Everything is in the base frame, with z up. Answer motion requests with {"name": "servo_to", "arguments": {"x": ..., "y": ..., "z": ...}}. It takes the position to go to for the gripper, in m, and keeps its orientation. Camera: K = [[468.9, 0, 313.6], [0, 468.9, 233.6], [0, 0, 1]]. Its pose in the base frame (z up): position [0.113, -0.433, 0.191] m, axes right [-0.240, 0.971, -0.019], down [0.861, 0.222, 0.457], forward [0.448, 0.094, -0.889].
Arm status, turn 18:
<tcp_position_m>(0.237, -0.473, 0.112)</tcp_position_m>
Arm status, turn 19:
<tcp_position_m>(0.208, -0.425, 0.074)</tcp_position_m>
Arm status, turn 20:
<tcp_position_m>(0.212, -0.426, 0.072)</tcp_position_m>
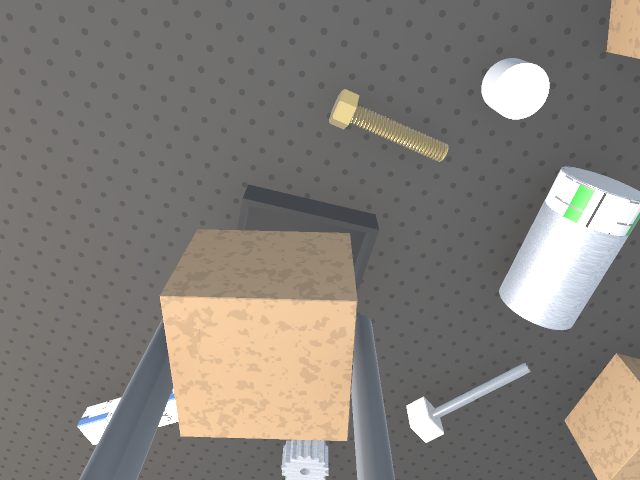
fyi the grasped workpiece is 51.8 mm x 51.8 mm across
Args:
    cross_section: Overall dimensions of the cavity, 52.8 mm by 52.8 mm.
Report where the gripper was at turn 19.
(0.208, -0.425, 0.074)
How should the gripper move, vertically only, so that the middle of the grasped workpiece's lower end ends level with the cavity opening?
{"name": "servo_to", "arguments": {"x": 0.212, "y": -0.426, "z": 0.038}}
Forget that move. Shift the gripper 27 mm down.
{"name": "servo_to", "arguments": {"x": 0.212, "y": -0.426, "z": 0.045}}
